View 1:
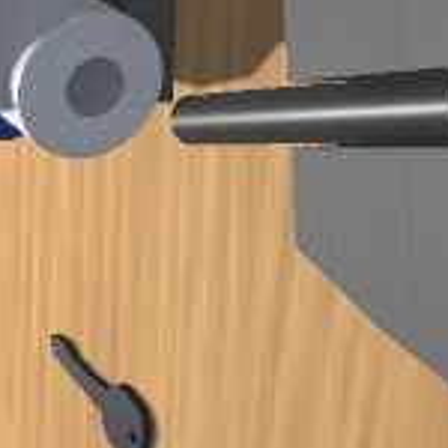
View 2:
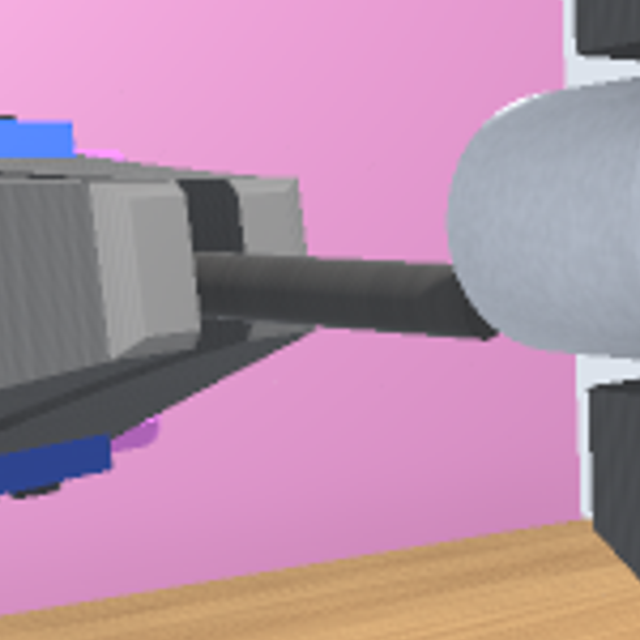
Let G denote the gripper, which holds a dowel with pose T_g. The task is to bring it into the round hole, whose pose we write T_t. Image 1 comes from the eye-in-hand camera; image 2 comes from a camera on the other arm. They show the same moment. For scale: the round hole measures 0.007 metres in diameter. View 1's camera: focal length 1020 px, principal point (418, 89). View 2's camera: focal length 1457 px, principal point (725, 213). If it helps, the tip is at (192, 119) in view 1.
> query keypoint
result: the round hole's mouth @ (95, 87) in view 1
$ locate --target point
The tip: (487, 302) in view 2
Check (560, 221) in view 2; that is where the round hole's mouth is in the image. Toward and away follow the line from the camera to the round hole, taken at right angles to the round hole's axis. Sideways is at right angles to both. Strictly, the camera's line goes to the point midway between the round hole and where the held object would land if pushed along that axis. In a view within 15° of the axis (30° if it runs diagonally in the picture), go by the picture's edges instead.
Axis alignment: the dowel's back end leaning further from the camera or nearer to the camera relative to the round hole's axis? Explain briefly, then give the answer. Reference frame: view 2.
Tip at (487, 302)
20 mm back along its center line: (287, 289)
If it were straight, that would be at (368, 297)
The difference has a component of 88.3 px nearer to the camera
At about 11.77 px/mm, that's 88.3 / 11.77 = 7.5 mm
Its back end leans asin(7.5 / 20) = 22° that way, so its tip points further from the camera
=> Nearer
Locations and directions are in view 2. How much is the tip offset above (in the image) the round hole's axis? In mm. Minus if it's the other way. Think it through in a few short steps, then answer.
Tip at (487, 302), round hole at (560, 221)
Gap along the axis ≈ 10.7 mm
Pushed straight in, it lands at (567, 306)
Its miss has a component of 85.0 px toward the bottom of the picture
Scale that way ≈ 15.08 px/mm
Offset = 85.0 / 15.08 = 5.6 mm
=> -5.6
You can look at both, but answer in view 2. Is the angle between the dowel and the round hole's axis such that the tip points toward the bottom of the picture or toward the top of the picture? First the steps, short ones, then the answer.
Tip at (487, 302)
20 mm back along its center line: (287, 289)
If it were straight, that would be at (368, 297)
The difference has a component of 8.2 px toward the top of the picture
At about 12.38 px/mm, that's 8.2 / 12.38 = 0.7 mm
Its back end leans asin(0.7 / 20) = 2° that way, so its tip points toward the bottom of the picture
=> Down
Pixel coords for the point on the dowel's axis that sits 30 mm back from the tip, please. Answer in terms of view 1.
(374, 110)
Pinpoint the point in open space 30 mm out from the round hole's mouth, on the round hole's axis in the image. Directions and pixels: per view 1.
(256, 194)
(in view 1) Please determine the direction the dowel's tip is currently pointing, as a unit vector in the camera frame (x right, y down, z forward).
[-0.68, 0.05, 0.73]
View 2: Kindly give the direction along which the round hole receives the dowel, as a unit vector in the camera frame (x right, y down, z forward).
[0.62, -0.02, -0.78]
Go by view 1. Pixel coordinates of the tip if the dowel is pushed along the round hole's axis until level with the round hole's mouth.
(141, 87)
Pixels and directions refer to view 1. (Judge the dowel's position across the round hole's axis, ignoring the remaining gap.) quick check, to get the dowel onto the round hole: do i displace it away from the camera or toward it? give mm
toward the camera, 5.0 mm
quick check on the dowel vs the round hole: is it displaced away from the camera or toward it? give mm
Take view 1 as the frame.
away from the camera, 5.0 mm
